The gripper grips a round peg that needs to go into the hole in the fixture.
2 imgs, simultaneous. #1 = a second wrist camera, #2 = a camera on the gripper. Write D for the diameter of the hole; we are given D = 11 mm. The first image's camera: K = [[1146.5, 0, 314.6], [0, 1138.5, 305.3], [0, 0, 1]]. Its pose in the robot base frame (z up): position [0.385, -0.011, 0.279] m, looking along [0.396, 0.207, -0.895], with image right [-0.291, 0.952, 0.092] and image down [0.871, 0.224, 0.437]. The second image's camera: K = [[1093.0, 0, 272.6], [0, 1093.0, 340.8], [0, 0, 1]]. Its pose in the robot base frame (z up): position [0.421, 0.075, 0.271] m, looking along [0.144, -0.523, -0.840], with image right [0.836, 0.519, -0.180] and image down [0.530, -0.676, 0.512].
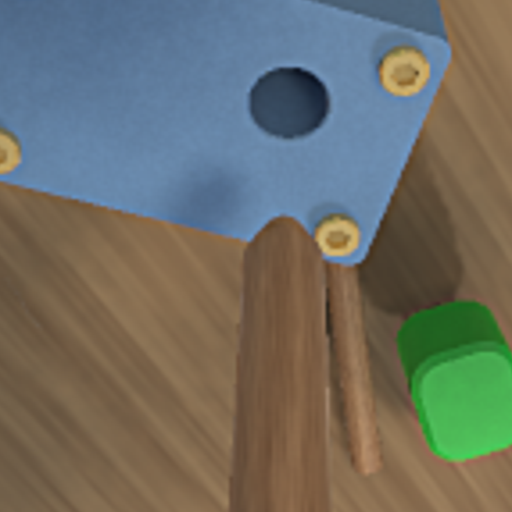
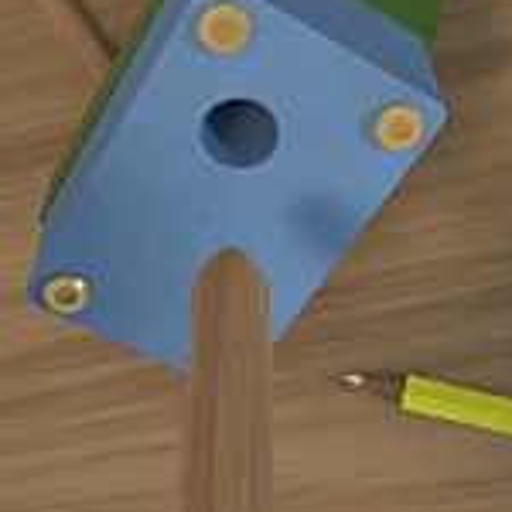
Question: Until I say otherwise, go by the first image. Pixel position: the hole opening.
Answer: (288, 104)
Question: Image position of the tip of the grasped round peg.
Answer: (283, 232)
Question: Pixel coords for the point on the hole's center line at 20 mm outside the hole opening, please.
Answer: (289, 184)
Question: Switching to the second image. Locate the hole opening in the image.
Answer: (239, 135)
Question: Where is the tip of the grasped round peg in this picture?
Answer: (231, 263)
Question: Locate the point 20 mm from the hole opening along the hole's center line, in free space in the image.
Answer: (239, 209)
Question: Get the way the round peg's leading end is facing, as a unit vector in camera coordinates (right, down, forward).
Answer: [-0.01, -0.63, 0.78]
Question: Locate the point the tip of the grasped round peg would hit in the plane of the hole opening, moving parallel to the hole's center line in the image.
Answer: (233, 138)
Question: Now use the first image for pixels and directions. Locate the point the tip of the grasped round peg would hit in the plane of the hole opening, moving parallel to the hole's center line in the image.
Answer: (283, 99)
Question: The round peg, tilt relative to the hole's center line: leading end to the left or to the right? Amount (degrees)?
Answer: 0 deg
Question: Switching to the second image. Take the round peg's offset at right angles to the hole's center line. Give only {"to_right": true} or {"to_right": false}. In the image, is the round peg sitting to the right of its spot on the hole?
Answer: {"to_right": false}
